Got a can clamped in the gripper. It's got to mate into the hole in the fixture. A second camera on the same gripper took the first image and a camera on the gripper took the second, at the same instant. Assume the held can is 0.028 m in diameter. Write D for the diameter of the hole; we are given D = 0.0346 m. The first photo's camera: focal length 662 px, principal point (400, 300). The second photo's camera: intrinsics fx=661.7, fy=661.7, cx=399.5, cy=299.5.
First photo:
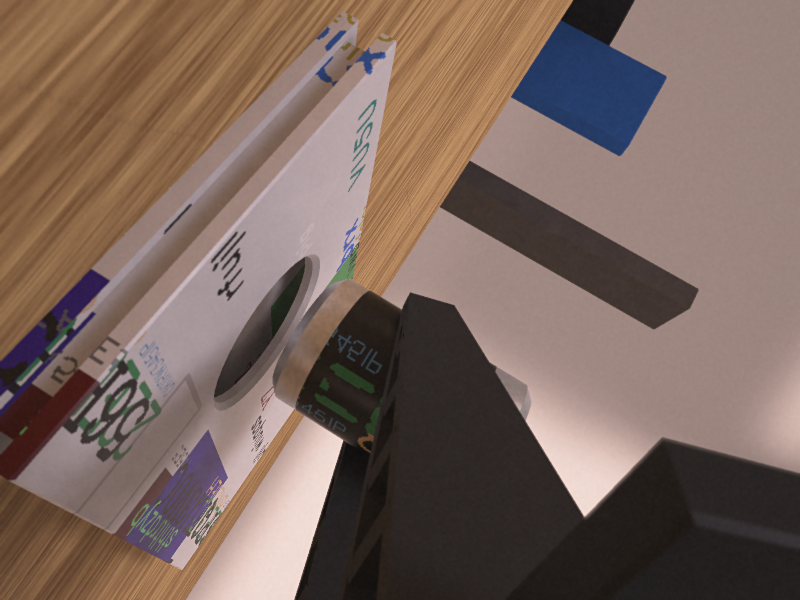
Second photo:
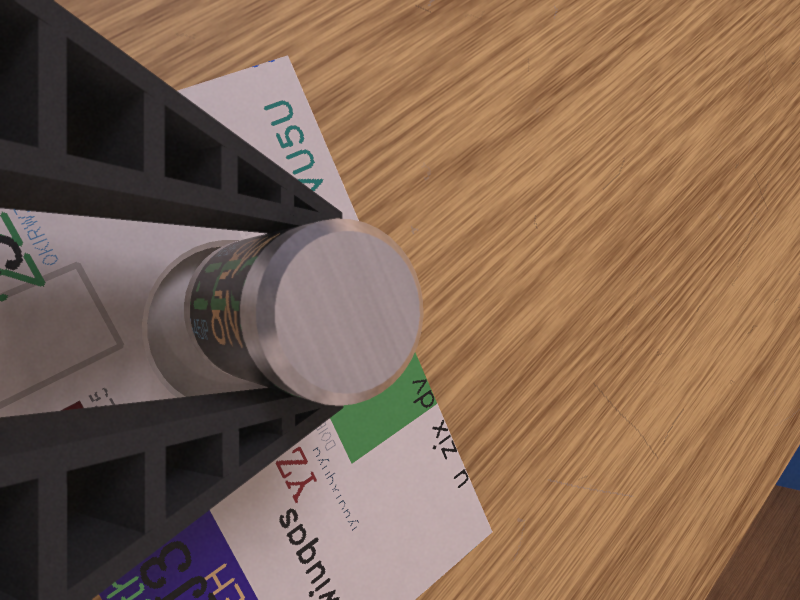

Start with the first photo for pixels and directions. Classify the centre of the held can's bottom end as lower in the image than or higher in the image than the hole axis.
higher
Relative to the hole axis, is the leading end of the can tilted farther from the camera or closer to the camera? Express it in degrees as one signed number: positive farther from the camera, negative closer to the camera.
0
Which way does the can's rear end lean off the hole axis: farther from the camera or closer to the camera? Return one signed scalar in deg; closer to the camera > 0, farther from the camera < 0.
0
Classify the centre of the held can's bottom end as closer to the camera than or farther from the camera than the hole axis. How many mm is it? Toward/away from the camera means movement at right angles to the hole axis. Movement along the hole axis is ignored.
closer, 1.6 mm
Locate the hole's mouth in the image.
(270, 332)
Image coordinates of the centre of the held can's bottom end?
(306, 333)
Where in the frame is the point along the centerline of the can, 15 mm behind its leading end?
(370, 372)
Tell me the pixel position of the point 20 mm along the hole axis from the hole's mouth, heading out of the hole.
(353, 383)
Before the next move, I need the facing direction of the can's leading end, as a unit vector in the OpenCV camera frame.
[-0.85, -0.51, 0.10]
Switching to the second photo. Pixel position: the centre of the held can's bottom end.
(251, 308)
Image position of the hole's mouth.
(233, 326)
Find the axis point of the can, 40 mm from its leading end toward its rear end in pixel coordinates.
(338, 311)
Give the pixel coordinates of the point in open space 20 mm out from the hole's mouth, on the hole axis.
(266, 329)
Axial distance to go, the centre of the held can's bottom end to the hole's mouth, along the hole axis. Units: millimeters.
6.8 mm
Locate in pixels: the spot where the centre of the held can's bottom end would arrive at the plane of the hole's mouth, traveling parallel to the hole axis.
(240, 308)
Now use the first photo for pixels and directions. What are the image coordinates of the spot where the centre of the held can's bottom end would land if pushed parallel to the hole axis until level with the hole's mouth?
(278, 316)
